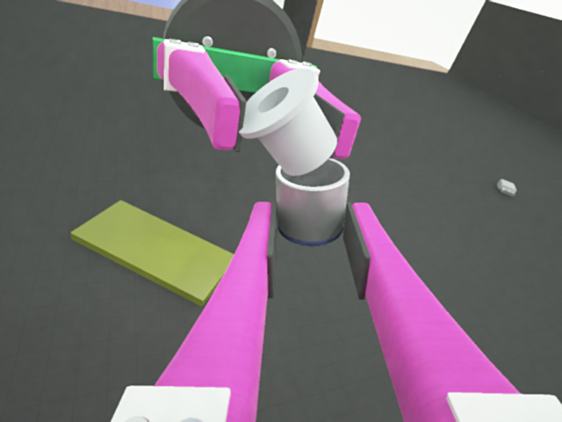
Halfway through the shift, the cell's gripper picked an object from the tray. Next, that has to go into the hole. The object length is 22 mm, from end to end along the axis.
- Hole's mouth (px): [312, 170]
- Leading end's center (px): [308, 152]
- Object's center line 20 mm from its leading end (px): [276, 105]
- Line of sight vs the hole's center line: 63°
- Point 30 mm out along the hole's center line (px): [315, 80]
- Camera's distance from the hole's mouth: 11.7 cm
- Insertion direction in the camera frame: [0.02, 0.83, 0.56]
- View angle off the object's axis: 58°
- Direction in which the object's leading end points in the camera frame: [0.53, 0.60, 0.60]
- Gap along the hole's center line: 6.7 mm
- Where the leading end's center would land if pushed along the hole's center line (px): [308, 170]
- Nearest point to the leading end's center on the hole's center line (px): [312, 152]
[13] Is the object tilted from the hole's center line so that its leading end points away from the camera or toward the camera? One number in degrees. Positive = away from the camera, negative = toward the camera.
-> 13
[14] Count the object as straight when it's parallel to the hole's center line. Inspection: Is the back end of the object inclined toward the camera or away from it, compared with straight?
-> The back end is inclined 13° toward the camera.
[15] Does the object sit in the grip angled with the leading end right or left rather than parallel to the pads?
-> Right
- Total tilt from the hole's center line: 32°
